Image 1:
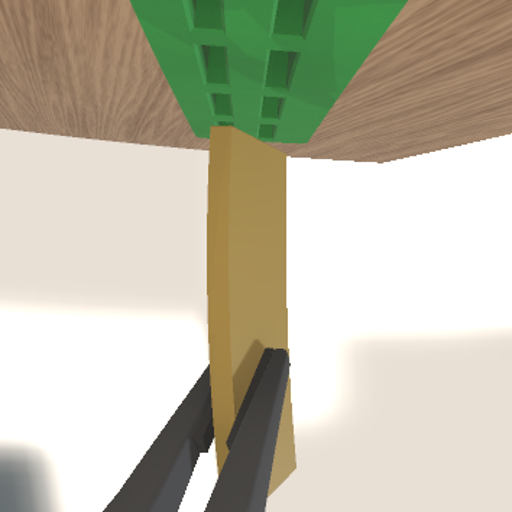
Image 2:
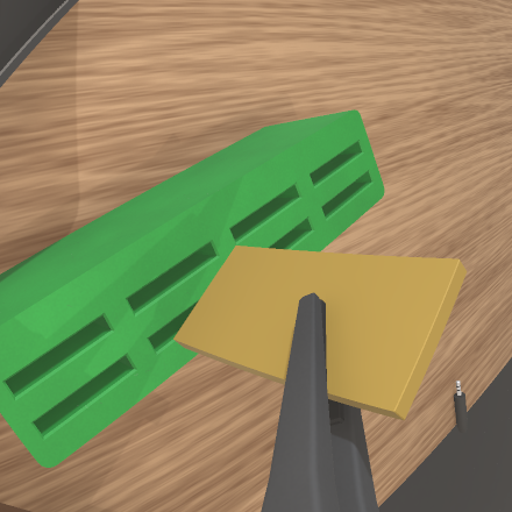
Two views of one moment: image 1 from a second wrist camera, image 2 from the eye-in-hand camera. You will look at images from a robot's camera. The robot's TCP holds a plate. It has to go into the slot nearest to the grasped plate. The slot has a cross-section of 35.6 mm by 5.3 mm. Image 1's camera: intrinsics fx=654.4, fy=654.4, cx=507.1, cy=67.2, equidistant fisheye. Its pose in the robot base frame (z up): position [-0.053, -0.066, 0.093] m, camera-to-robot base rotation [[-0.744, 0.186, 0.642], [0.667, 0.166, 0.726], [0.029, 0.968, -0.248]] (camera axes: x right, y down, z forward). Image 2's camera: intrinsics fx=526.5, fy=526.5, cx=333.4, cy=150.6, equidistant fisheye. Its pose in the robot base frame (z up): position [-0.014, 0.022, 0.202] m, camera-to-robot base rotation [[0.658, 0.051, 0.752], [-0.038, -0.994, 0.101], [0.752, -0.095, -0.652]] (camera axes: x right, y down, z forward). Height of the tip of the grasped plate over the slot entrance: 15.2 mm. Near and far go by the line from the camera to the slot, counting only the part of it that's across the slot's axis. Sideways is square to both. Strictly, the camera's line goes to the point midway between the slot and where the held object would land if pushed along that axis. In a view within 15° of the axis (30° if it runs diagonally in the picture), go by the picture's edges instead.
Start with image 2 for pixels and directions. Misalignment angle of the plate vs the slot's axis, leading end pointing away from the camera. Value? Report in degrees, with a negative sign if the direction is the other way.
1
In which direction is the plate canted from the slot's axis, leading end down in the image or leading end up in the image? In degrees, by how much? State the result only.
1° up
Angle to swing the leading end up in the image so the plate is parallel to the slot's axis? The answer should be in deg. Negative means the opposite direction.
-1
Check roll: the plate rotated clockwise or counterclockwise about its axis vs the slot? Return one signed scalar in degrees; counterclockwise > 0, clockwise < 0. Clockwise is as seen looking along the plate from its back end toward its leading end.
21
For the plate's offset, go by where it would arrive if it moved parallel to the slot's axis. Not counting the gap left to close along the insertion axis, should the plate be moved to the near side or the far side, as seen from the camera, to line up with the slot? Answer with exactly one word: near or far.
near
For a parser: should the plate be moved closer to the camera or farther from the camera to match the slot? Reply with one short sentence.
It should be moved closer to the camera.
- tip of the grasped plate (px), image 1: (252, 141)
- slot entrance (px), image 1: (279, 73)
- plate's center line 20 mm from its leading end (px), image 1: (250, 234)
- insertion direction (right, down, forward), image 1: [-0.03, -0.97, 0.25]
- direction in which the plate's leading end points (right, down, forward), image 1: [-0.04, -0.96, 0.27]
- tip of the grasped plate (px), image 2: (209, 295)
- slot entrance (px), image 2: (175, 276)
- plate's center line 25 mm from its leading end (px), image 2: (263, 307)
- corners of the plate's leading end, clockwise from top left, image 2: (235, 245), (244, 254), (183, 347), (172, 339)
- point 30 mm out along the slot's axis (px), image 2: (233, 286)
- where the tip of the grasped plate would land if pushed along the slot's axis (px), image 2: (182, 289)
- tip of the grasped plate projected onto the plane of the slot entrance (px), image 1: (256, 71)
